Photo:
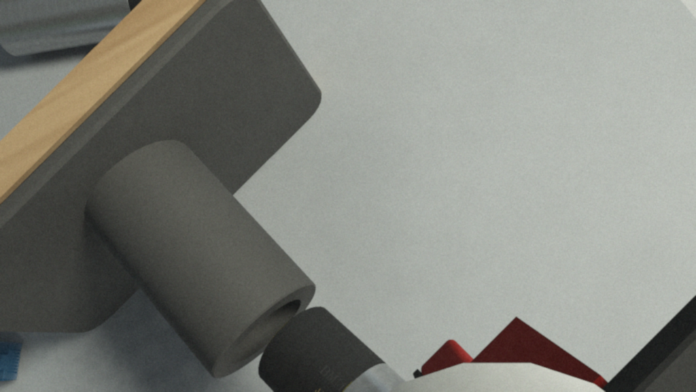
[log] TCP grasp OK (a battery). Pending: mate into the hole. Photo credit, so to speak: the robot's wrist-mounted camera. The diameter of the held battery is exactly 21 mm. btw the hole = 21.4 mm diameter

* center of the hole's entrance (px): (266, 331)
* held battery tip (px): (293, 342)
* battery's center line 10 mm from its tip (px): (323, 372)
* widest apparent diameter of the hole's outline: 93 px
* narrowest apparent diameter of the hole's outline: 20 px
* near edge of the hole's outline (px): (259, 323)
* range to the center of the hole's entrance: 16.2 cm
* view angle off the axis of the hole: 77.2°
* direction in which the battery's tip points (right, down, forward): [-0.69, -0.53, 0.49]
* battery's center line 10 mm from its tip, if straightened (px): (323, 376)
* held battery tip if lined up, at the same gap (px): (286, 354)
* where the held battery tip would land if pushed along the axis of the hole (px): (272, 319)

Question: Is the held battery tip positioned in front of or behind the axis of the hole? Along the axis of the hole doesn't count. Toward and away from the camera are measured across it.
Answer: in front

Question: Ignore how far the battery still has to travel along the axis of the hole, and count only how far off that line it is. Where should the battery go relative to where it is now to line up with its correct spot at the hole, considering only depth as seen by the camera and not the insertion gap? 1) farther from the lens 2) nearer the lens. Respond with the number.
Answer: 1

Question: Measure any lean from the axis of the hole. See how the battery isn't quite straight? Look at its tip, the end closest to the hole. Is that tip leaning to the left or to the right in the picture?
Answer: Left

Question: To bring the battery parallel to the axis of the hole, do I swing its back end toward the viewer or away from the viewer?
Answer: away

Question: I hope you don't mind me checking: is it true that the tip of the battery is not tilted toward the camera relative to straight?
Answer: Yes
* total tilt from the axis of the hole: 14.6°
